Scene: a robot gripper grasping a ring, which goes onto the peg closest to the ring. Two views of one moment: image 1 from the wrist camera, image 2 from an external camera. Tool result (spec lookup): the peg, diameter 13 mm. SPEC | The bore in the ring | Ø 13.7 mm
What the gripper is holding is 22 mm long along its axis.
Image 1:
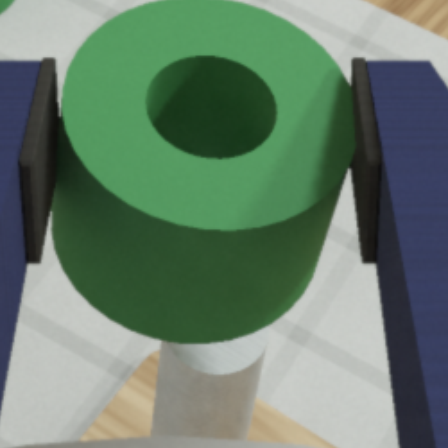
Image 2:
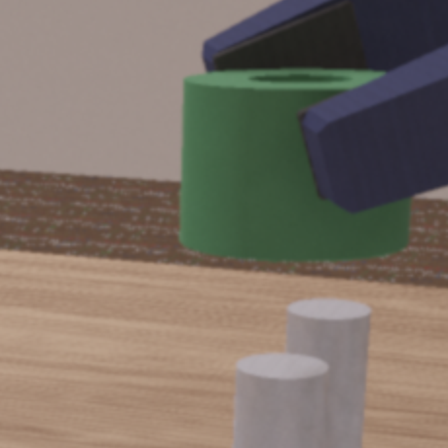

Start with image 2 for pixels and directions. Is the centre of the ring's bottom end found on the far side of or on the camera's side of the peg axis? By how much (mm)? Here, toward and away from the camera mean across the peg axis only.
Camera's side, 5.1 mm
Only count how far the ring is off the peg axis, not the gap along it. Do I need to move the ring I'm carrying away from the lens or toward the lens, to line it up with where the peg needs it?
I need to move it away from the lens.
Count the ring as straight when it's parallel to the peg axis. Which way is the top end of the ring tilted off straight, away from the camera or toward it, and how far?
Away from the camera, 3 degrees
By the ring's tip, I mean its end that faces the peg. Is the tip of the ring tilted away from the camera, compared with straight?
No
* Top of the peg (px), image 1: (216, 327)
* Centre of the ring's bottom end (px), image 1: (186, 226)
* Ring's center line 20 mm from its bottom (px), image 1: (209, 116)
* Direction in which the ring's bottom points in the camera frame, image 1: [-0.14, 0.66, 0.74]
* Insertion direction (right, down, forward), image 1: [-0.09, 0.67, 0.73]
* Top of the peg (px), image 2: (282, 365)
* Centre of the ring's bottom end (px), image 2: (293, 242)
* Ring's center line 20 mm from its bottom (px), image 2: (299, 91)
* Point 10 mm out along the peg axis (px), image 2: (285, 296)
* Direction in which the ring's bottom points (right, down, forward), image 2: [0.01, 0.95, 0.32]
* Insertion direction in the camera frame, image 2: [0.01, 0.93, 0.36]
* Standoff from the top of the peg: 18.8 mm
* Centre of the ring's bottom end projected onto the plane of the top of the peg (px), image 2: (286, 375)
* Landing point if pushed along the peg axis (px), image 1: (175, 315)
